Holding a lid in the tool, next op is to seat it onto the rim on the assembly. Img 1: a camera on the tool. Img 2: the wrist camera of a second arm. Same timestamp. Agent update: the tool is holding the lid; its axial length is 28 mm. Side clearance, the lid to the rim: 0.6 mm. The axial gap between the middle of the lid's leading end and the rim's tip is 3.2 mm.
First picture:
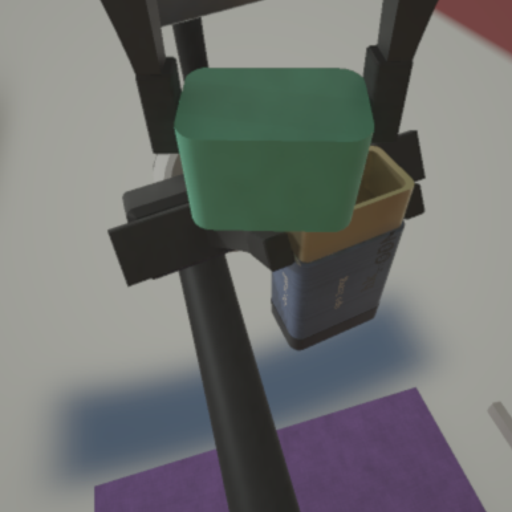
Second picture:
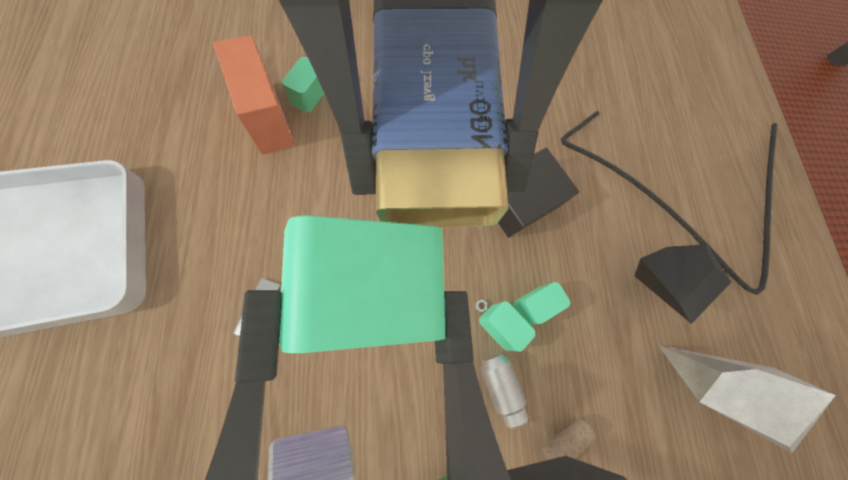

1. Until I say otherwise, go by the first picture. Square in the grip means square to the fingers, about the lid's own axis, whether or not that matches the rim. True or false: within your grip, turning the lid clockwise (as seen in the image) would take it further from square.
True
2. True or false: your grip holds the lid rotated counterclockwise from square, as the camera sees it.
False
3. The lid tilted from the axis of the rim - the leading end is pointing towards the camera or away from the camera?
Away
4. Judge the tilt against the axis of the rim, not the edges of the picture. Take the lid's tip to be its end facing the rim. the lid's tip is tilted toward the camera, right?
no
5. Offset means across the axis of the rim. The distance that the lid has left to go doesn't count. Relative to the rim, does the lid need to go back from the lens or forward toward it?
Back from the lens, 9 mm.
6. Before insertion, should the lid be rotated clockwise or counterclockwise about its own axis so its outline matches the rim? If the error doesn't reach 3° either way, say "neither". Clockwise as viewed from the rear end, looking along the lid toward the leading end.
Counterclockwise
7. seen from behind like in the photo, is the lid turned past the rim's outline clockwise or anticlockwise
clockwise
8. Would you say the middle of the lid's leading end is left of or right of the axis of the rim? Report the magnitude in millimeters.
Left, 18 mm
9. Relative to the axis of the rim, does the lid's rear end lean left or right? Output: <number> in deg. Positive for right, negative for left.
1
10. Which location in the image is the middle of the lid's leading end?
[271, 193]
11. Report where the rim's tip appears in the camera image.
[343, 182]
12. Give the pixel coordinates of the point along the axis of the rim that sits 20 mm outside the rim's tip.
[353, 118]
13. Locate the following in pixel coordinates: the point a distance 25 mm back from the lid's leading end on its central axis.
[273, 111]
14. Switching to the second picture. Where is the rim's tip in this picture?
[441, 218]
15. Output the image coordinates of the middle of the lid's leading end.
[364, 230]
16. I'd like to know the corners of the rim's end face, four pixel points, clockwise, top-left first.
[374, 208], [510, 205], [495, 225], [383, 228]
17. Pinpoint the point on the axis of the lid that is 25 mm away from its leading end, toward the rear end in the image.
[363, 328]
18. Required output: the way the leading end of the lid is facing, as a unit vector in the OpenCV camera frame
[-0.02, -0.99, 0.16]
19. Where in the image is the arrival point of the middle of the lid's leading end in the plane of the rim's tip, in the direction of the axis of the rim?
[365, 218]
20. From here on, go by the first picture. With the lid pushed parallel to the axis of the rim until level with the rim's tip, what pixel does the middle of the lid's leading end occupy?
[271, 202]
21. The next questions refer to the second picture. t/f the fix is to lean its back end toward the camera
true
